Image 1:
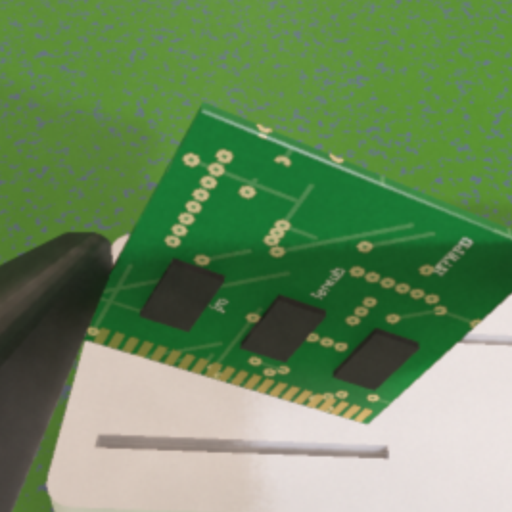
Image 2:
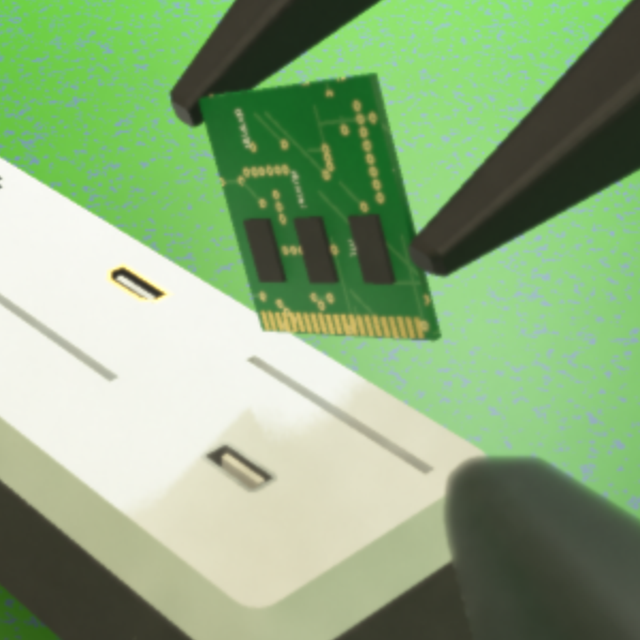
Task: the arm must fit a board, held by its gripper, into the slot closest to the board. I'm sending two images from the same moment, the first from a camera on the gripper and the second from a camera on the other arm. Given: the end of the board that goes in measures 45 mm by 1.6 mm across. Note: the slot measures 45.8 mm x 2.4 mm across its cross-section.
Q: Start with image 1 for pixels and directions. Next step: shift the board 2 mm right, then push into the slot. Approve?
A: No. Tilt the board's back end 24° left and 4° away from the camera, pivoting on its lower end. Then make that move, and push it straight in.
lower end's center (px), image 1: [230, 380]
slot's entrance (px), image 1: [243, 446]
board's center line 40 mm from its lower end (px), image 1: [374, 205]
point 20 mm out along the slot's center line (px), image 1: [244, 370]
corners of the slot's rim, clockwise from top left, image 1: [97, 433], [388, 445], [389, 459], [94, 447]
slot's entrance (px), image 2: [335, 411]
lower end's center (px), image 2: [346, 334]
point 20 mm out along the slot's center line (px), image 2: [338, 318]
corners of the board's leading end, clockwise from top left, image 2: [263, 331], [269, 328], [440, 337], [433, 341]
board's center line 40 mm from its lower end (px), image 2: [287, 108]
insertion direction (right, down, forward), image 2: [0.04, 0.82, 0.57]
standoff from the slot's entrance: 18 mm
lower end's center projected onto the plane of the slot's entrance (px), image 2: [343, 416]
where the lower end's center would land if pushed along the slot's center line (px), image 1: [231, 446]
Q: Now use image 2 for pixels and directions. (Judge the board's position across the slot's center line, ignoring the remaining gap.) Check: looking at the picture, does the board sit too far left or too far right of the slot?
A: Too far right
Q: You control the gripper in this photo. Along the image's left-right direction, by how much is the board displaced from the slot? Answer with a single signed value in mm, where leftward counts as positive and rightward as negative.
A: -1 mm
